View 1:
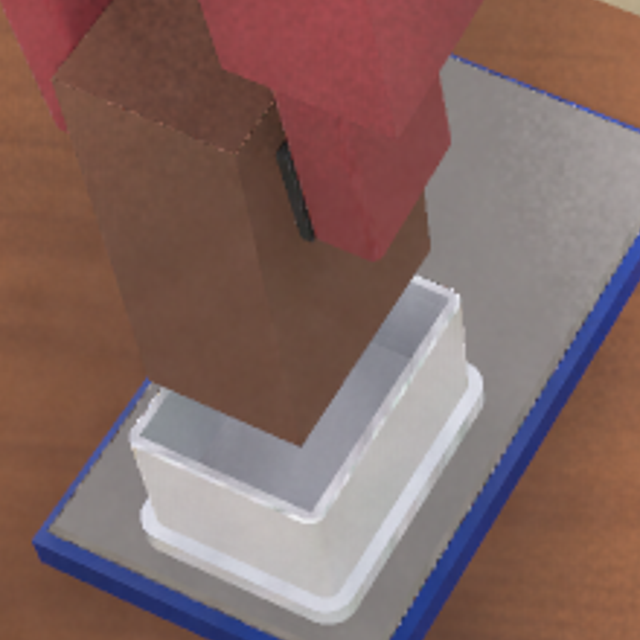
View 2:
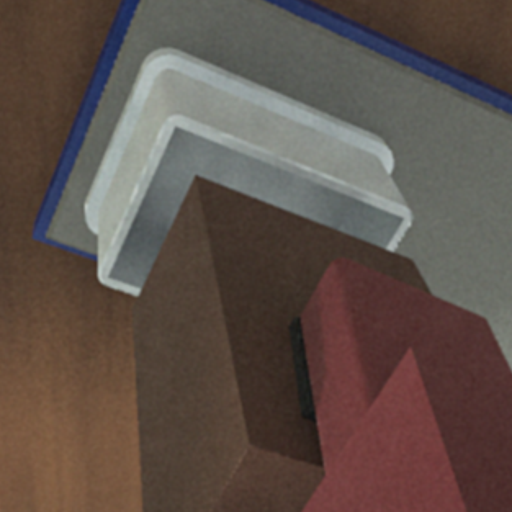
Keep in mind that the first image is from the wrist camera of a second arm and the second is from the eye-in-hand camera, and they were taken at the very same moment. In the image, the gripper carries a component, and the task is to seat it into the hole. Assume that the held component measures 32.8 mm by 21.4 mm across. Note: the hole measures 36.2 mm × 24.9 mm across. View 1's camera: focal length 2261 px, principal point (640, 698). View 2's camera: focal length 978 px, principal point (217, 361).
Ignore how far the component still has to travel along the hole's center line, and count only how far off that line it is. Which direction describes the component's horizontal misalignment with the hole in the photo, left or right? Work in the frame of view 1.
Right

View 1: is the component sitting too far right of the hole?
yes

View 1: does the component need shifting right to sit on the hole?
no

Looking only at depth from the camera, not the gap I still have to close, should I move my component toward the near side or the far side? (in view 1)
Toward the near side.
